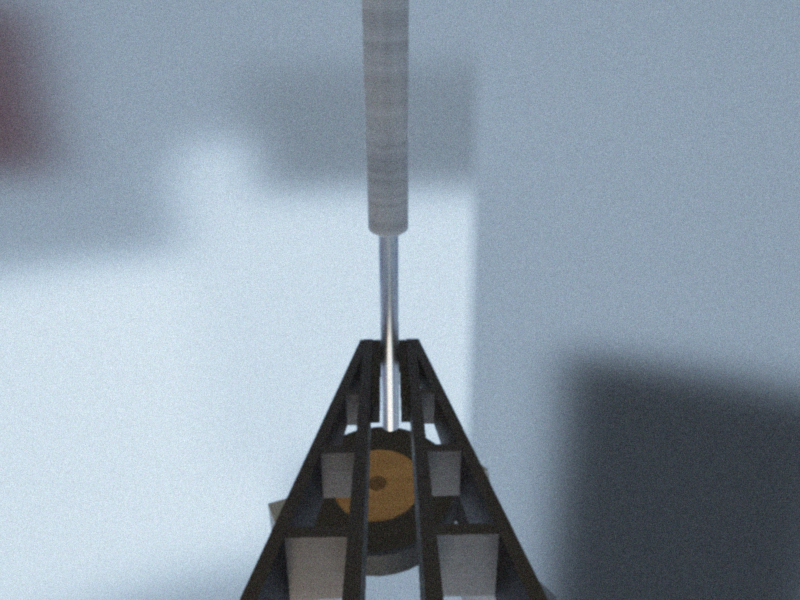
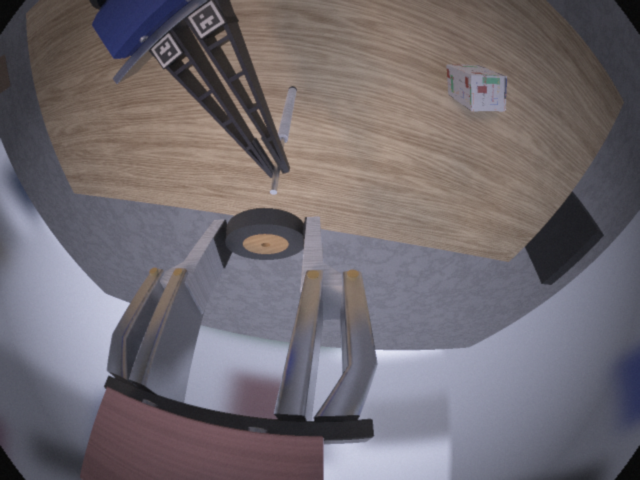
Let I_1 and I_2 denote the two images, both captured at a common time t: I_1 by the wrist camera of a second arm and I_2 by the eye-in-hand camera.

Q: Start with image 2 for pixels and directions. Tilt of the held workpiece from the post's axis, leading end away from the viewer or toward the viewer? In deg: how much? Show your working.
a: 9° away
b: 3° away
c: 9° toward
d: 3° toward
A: Leading end at [265, 229]
10 mm back along its center line: [265, 244]
If it were straight, that would be at [264, 243]
The difference has a component of 0.4 px away from the viewer
At about 0.83 px/mm, that's 0.4 / 0.83 = 0.5 mm
Its rear end leans asin(0.5 / 10) = 3° that way, so its leading end points toward the viewer
So: d

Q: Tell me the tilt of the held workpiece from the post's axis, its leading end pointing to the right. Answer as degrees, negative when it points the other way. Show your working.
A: Leading end at [265, 229]
10 mm back along its center line: [265, 244]
If it were straight, that would be at [264, 243]
The difference has a component of 1.8 px to the right
At about 1.72 px/mm, that's 1.8 / 1.72 = 1.0 mm
Its rear end leans asin(1.0 / 10) = 6° that way, so its leading end points to the left
So: -6

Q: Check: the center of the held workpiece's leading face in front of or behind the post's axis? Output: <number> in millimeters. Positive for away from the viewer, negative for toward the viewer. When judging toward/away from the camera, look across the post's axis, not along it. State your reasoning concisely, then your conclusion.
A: Image 2: leading end at [265, 229], post at [273, 192]
Image 1: leading end at [377, 483], post at [390, 425]
Let g be the gap along the axis, d the offset away from image 2's camera, and s the offset to the right in image 2
s ≈ -1.3 mm
In image 2 it looks 22.3 mm out along the axis: 0.75 g + 0.66 d = 22.3
In image 1 it looks 16.8 mm out along the axis: 0.76 g - 0.53 d - 0.39 s = 16.8
Solving: g = 25.1 mm, d = 5.3 mm
So: 5.3

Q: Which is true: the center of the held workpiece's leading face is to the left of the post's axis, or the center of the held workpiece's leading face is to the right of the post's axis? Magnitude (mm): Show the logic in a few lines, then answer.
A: Leading end at [265, 229], post at [273, 192]
Gap along the axis ≈ 25.1 mm
Pushed straight on, it lands at [270, 197]
Its miss has a component of 2.0 px to the left
Scale that way ≈ 1.54 px/mm
Offset = 2.0 / 1.54 = 1.3 mm
So: left, 1.3 mm
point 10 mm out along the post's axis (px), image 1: [391, 452]
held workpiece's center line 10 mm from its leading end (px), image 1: [379, 504]
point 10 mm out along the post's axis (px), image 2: [271, 204]
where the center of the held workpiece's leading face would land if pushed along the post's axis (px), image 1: [375, 417]
